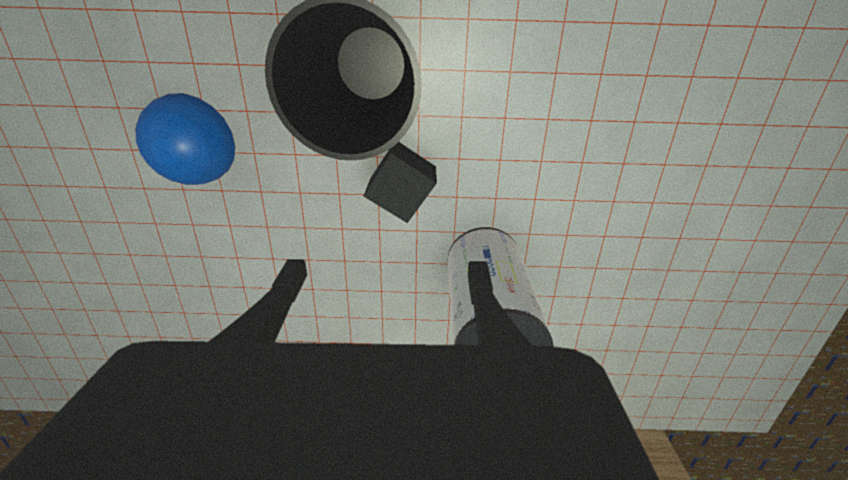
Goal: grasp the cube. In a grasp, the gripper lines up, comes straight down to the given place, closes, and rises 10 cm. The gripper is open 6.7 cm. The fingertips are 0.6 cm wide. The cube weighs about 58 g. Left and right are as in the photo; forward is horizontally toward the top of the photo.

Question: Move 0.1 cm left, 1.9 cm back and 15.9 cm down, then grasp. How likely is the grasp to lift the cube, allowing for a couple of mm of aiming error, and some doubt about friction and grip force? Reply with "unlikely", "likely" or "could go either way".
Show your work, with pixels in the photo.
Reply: Open fingertips: (363, 179) and (449, 180)
Their height above the table: 2.3 cm
Way in: clear.
The fingers overlap it by 1.7 cm from their tips.
Width at the pads: 5.1 cm
Once gripped, the pads press on it about 20° from head-on.
Weight: about 58 g
Center of mass: (401, 180), 0.2 cm horizontally from the middle of where it's gripped
The pads can hold that.
Answer: likely

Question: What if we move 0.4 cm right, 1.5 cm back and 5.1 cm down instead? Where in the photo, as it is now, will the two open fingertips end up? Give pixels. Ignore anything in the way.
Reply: (342, 241) and (465, 242)
